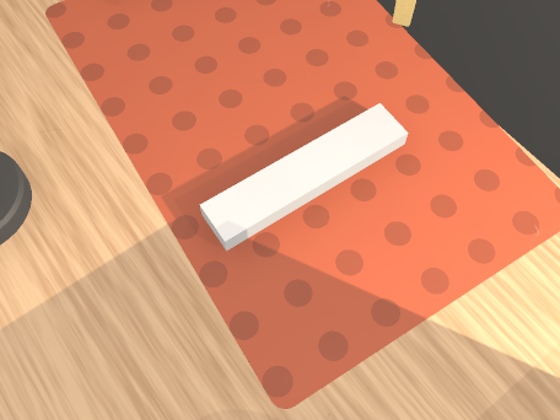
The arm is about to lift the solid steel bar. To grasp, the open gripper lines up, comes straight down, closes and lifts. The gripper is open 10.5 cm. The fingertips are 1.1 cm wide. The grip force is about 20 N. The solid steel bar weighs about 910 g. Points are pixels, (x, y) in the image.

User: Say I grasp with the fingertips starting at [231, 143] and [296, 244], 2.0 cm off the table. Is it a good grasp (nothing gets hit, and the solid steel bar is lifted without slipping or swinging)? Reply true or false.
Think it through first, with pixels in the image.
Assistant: Way in: clear.
Between the pads: nothing. They close 0.3 cm short of it.
Answer: false
